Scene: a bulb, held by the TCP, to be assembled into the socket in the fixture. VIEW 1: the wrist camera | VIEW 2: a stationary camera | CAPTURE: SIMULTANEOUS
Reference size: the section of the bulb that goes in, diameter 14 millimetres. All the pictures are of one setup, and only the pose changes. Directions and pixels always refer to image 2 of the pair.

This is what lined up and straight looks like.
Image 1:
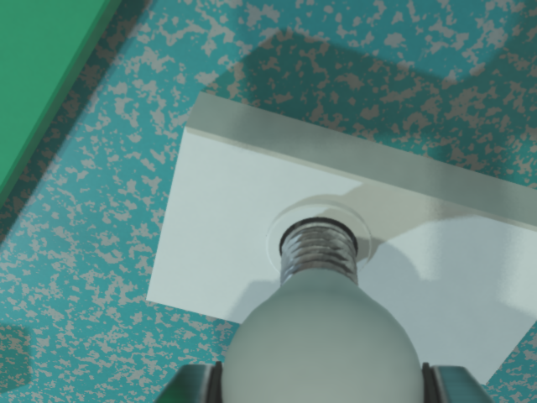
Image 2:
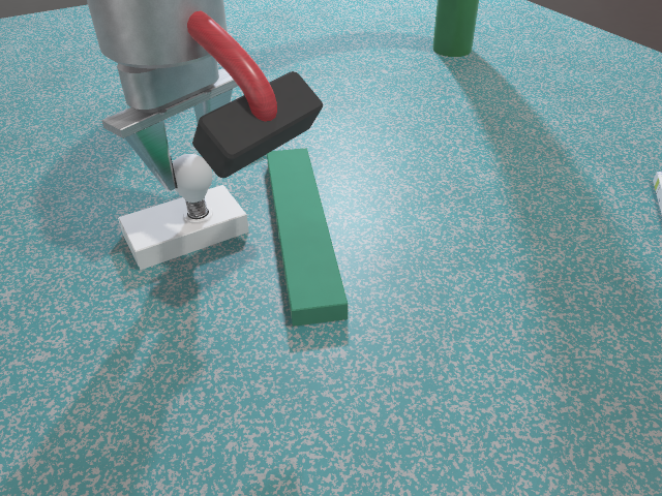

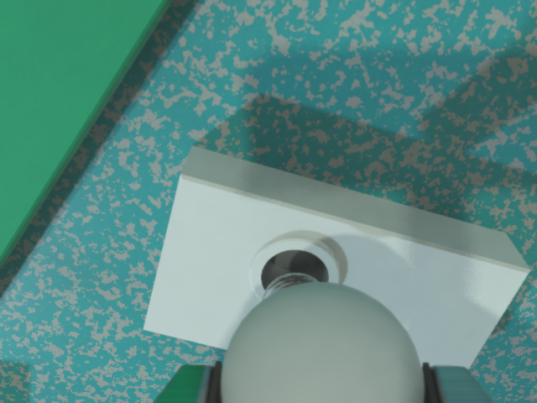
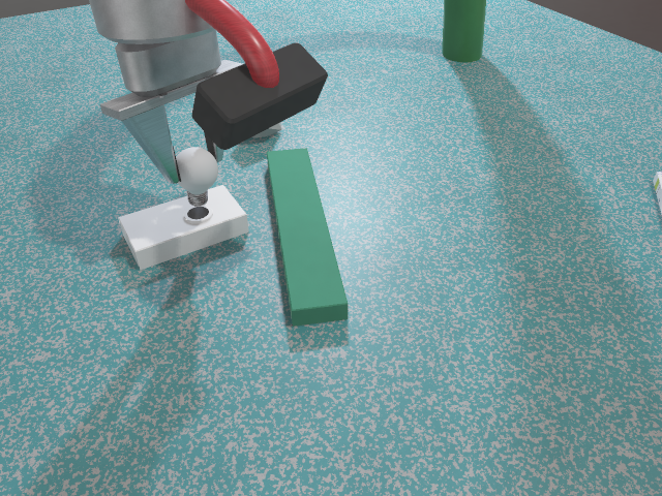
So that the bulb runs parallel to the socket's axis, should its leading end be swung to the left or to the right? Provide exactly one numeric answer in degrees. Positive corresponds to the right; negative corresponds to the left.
+4
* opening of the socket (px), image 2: [198, 212]
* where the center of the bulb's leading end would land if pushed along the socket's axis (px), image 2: [200, 214]

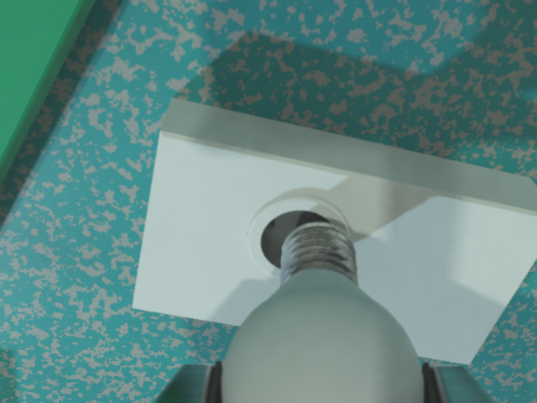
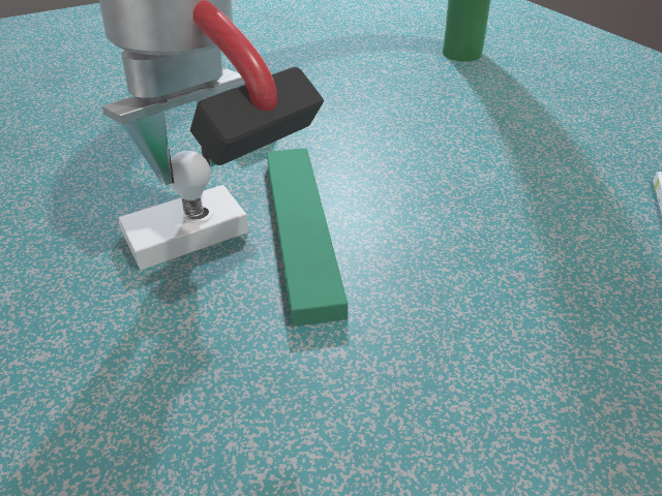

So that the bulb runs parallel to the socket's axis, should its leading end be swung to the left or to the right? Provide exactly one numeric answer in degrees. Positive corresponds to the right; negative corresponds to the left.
+3
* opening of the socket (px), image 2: [198, 212]
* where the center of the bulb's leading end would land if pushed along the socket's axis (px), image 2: [194, 215]

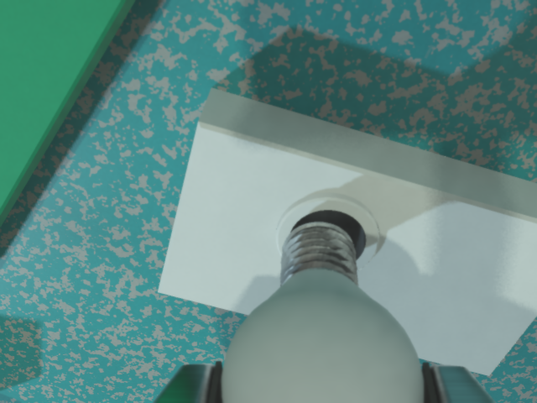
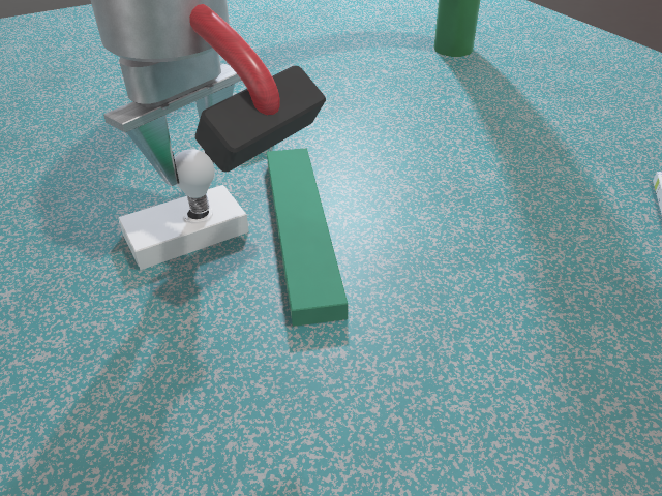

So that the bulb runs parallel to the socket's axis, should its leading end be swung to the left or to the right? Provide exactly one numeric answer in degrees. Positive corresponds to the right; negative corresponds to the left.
0
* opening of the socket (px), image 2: [198, 212]
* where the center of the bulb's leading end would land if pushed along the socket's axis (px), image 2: [200, 211]

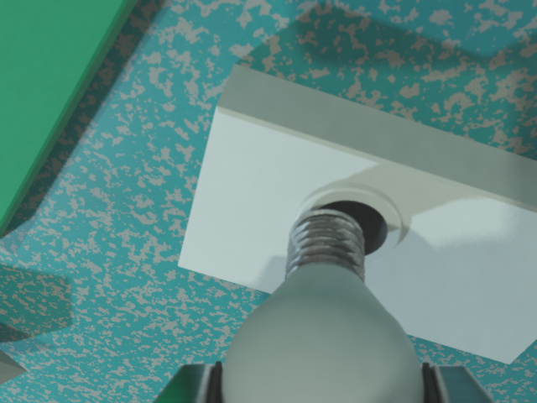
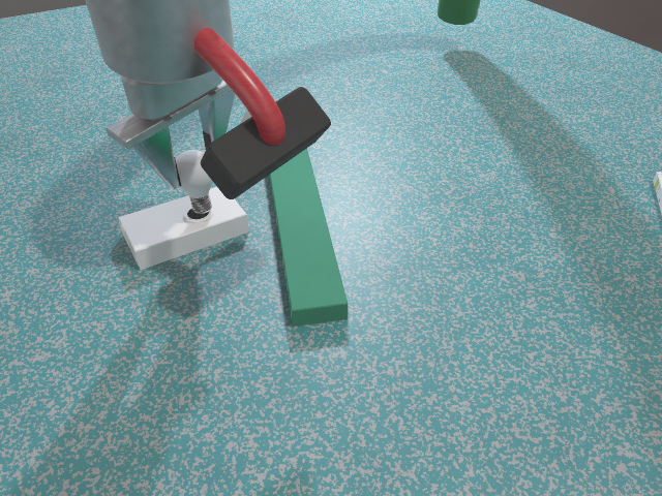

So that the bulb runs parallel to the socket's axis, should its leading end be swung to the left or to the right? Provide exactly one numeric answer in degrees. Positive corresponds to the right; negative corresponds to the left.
-2
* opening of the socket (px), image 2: [198, 212]
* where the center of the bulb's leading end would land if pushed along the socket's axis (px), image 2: [203, 210]

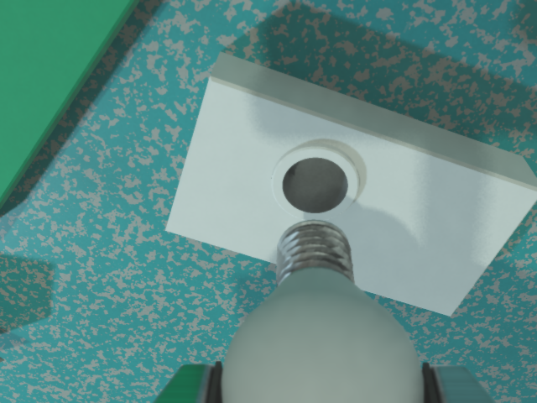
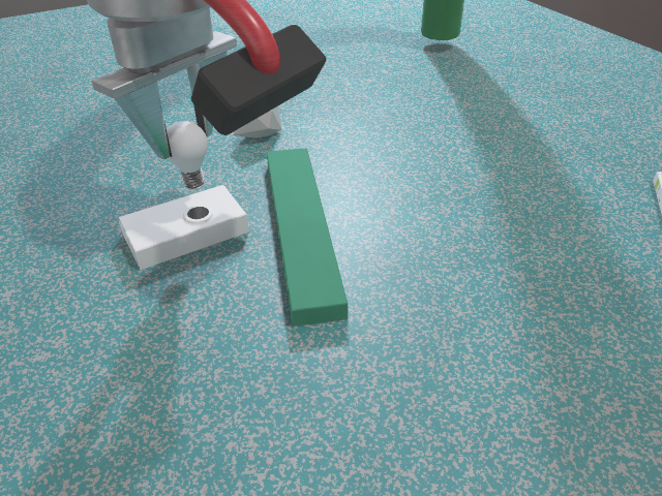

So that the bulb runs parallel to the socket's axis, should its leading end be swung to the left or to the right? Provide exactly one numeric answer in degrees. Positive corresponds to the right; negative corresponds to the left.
-2
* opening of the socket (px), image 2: [198, 212]
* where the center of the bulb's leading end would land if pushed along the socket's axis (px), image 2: [200, 213]
